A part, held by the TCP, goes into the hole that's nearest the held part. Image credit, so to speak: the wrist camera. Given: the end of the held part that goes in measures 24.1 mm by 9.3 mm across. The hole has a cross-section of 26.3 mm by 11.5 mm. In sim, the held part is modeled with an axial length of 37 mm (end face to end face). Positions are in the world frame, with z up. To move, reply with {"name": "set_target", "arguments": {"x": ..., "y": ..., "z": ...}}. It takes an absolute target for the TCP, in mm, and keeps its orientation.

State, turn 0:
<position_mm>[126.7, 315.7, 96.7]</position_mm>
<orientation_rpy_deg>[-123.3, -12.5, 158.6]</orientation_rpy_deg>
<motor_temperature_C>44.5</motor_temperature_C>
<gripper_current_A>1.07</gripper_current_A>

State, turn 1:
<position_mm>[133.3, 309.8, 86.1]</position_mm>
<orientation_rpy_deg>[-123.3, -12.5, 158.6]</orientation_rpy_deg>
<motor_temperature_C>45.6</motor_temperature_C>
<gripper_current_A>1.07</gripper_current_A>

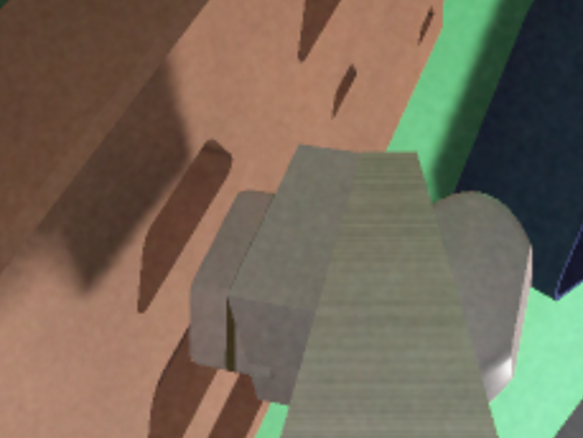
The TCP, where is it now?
[133.3, 309.8, 86.1]
